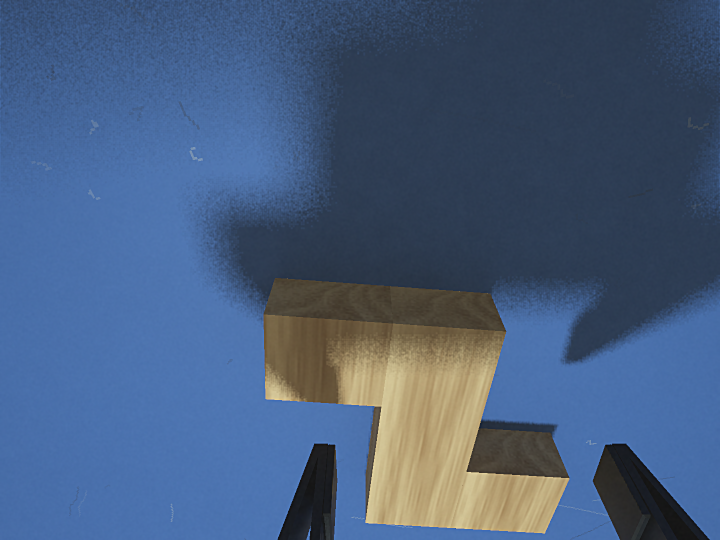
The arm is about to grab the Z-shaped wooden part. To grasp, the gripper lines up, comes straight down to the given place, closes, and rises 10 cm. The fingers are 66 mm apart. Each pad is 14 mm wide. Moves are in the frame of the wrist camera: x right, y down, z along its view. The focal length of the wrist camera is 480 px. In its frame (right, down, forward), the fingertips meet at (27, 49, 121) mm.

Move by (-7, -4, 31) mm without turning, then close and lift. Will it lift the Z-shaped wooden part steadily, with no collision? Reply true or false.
true

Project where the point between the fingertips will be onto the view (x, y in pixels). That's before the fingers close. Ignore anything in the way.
(423, 411)

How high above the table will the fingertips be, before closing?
7 mm
